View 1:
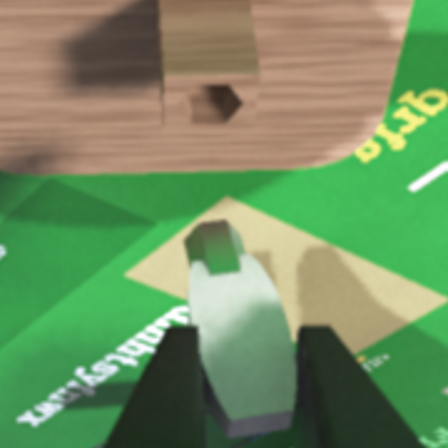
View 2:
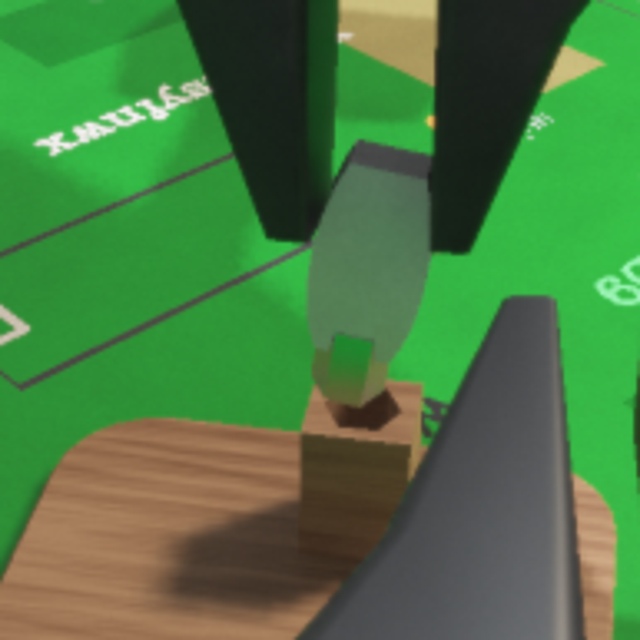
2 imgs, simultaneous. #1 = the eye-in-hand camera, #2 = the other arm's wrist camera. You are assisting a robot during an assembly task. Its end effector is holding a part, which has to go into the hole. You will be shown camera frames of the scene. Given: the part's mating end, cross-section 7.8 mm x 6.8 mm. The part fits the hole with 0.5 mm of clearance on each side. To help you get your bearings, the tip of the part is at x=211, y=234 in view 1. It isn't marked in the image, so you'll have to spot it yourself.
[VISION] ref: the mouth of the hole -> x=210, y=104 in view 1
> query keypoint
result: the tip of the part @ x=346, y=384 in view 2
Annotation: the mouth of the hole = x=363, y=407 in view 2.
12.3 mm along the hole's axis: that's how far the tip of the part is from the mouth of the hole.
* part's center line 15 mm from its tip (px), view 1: x=236, y=331
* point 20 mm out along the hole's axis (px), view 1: x=221, y=227
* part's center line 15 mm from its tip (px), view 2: x=370, y=266
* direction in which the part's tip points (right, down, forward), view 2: [-0.18, 0.88, 0.44]
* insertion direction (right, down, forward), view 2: [-0.04, 0.90, 0.43]
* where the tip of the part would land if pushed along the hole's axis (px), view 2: x=344, y=477
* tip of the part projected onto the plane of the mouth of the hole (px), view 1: x=205, y=163

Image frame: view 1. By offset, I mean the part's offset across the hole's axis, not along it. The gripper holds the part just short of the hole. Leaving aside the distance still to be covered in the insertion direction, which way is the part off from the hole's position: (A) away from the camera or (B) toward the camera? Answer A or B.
A

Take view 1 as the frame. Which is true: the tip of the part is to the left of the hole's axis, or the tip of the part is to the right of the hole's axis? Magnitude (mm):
1 mm left

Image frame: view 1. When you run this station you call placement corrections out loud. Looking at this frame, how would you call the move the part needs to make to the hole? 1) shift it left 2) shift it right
2

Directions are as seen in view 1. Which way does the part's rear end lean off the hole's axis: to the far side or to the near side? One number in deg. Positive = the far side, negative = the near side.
1

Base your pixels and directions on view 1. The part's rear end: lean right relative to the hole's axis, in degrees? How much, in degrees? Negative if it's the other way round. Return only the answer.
8
